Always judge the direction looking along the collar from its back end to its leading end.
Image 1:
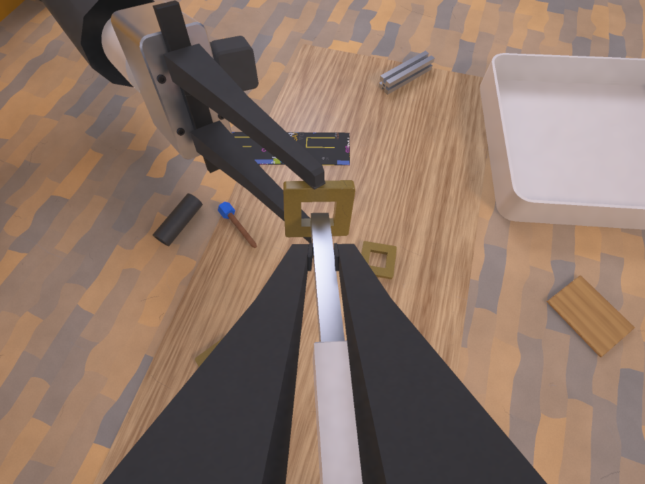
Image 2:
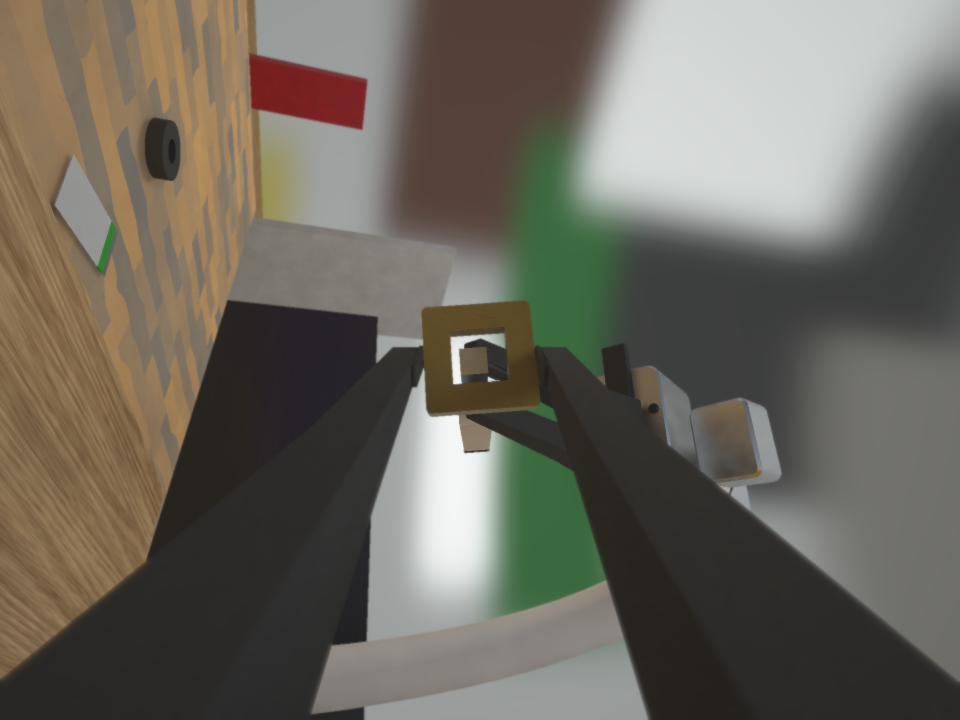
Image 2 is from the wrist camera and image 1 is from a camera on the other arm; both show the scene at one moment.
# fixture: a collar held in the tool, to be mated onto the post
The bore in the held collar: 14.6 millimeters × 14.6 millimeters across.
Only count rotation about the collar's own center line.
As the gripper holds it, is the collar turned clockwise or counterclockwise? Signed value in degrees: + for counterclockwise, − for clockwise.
4.5
